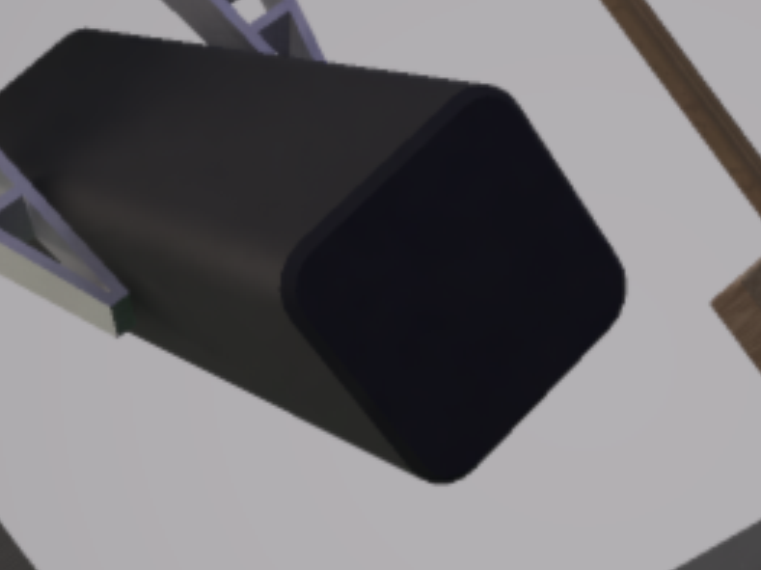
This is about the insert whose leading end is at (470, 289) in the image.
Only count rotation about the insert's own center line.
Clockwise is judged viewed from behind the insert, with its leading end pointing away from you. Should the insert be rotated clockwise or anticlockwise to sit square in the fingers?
Anticlockwise
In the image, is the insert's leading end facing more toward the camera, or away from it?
Toward
